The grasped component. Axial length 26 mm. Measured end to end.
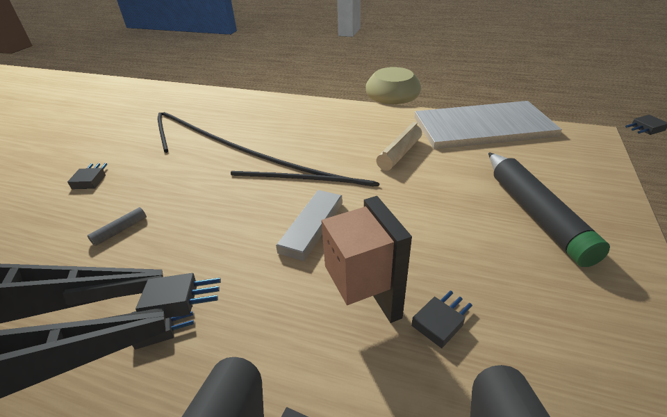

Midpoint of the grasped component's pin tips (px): (219, 288)
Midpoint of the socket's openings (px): (333, 250)
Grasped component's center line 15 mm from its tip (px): (176, 295)
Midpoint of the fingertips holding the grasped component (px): (163, 298)
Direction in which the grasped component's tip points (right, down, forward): [0.98, -0.13, 0.11]
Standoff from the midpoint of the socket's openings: 44.8 mm
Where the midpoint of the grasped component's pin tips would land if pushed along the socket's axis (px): (333, 250)
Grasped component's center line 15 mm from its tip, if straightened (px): (176, 302)
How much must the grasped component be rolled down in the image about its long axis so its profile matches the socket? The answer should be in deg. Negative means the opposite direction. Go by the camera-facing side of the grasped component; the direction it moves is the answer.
+11.6
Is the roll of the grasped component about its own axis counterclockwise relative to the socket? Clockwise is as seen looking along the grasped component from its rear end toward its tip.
Yes
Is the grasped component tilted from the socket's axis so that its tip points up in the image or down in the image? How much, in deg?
10.0° down
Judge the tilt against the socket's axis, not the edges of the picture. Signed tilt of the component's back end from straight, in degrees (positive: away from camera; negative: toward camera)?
+9.3°
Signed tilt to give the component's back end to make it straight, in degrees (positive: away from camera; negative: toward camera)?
-9.3°
